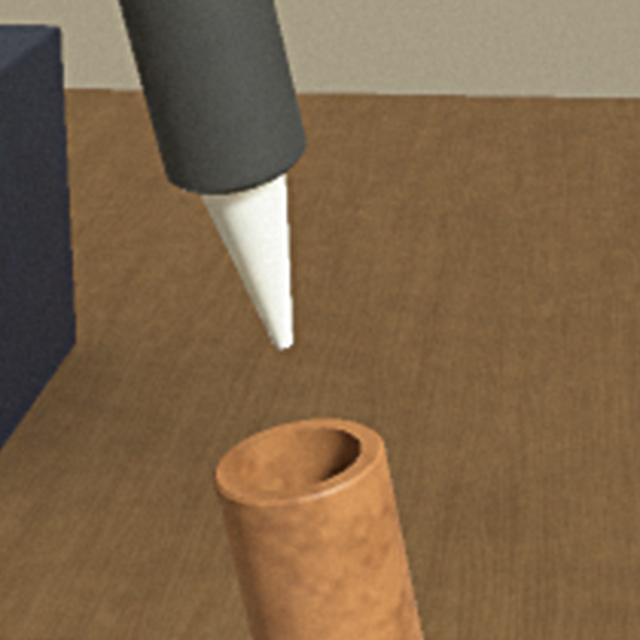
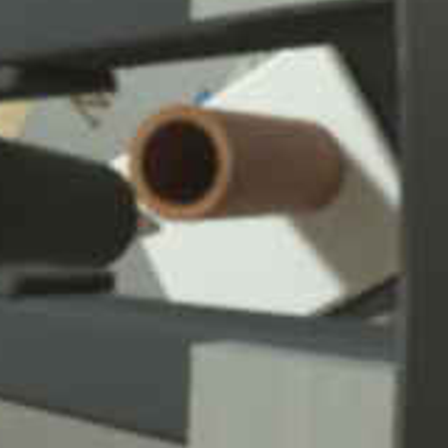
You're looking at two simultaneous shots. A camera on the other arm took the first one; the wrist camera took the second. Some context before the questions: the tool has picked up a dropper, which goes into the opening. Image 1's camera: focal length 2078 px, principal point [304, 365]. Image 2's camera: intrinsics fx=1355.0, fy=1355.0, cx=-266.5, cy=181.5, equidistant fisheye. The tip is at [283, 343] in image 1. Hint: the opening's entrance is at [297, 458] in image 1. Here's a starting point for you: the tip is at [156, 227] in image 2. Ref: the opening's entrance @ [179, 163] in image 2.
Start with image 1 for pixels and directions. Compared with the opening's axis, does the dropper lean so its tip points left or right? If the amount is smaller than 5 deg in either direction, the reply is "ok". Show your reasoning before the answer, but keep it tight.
Tip at [283, 343]
30 mm back along its center line: [217, 84]
If it were straight, that would be at [224, 73]
The difference has a component of 9.0 px left
At about 10.11 px/mm, that's 9.0 / 10.11 = 0.9 mm
Its tail end leans asin(0.9 / 30) = 2° that way, so its tip points right
Answer: ok
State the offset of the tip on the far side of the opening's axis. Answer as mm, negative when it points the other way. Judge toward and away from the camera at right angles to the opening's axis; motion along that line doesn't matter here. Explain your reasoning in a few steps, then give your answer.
Image 1: tip at [283, 343], opening at [297, 458]
Image 2: tip at [156, 227], opening at [179, 163]
Let g be the gap along the axis, d the offset away from image 1's camera, and s the offset to the right in image 1
s ≈ 1.1 mm
In image 1 it looks 12.1 mm out along the axis: 0.89 g + 0.45 d = 12.1
In image 2 it looks 9.4 mm across the axis (down is positive): 0.98 d + 0.19 s = 9.4
Solving: g = 8.9 mm, d = 9.4 mm
Answer: +9.4
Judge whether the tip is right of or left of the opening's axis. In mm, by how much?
Right, 1.1 mm
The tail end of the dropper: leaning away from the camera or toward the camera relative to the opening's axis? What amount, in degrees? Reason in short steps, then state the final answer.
If it were straight, the dropper would be seen about 67° from end-on
It's seen about 61° from end-on
Its tail end leans 67 - 61 = 6° toward the camera, so its tip points away from the camera
Answer: Toward, 6 deg
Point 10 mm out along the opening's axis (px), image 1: [278, 371]
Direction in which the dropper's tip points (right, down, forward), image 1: [0.21, 0.84, 0.49]
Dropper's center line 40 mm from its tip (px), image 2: [22, 204]
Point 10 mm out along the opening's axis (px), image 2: [151, 162]
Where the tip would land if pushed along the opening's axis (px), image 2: [181, 226]
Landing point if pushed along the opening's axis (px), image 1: [299, 417]
